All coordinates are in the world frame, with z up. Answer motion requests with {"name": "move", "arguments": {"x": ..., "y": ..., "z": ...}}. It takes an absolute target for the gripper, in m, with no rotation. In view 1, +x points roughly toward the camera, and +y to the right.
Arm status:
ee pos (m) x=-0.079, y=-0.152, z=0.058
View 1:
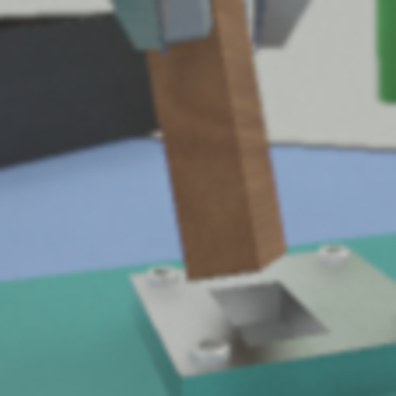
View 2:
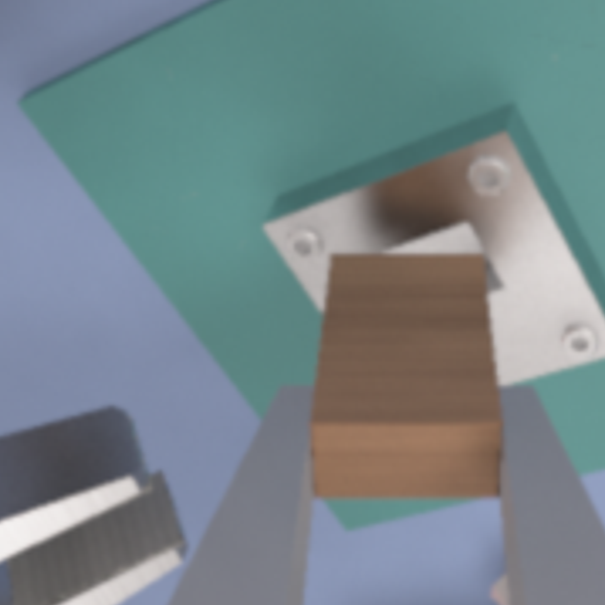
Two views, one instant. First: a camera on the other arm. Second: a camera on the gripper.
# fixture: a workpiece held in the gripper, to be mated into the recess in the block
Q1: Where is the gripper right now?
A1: x=-0.079, y=-0.152, z=0.058
